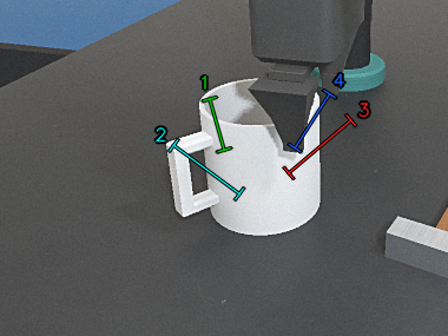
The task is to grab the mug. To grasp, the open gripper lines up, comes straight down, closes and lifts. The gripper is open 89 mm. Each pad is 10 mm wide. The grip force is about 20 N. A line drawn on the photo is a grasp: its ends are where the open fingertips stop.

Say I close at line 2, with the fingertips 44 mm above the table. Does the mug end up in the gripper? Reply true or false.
true
